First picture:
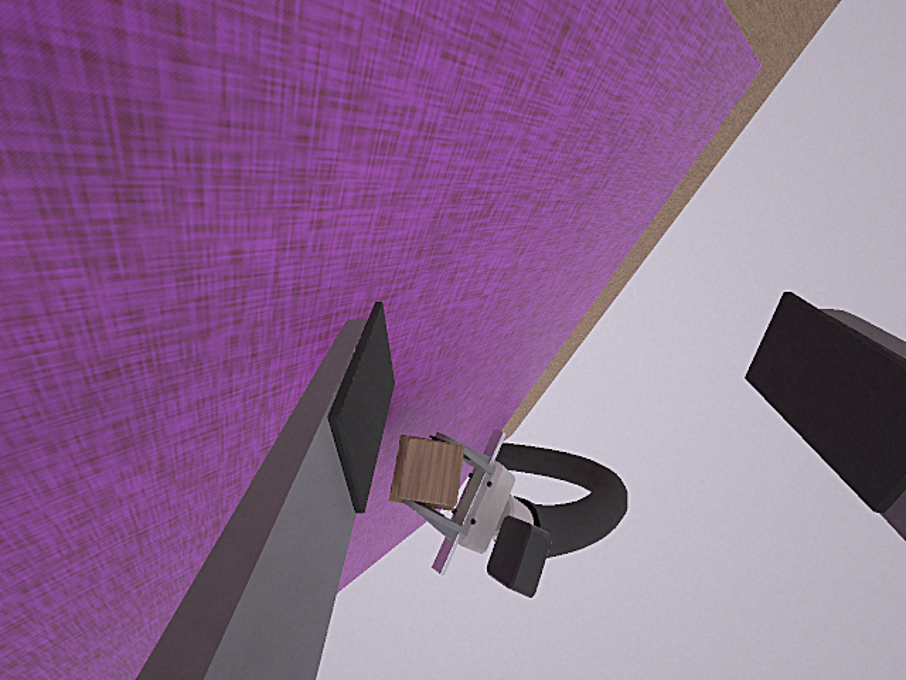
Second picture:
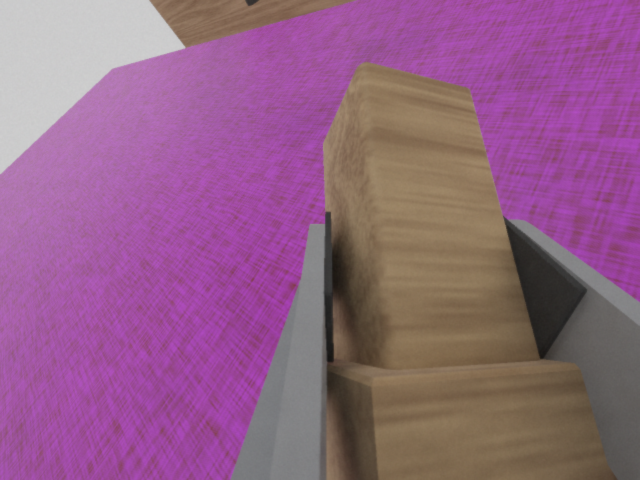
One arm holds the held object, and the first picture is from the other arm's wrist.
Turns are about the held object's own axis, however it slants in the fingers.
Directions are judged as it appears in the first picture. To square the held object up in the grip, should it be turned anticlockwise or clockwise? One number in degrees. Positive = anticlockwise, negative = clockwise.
-18.5

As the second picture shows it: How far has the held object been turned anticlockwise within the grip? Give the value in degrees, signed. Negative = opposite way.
-18.5

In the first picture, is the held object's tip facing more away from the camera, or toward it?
toward

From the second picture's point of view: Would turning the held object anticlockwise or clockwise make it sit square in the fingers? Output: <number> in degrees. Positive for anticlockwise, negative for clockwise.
18.5

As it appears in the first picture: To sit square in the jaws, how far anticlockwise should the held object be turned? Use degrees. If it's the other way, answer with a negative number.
-18.5
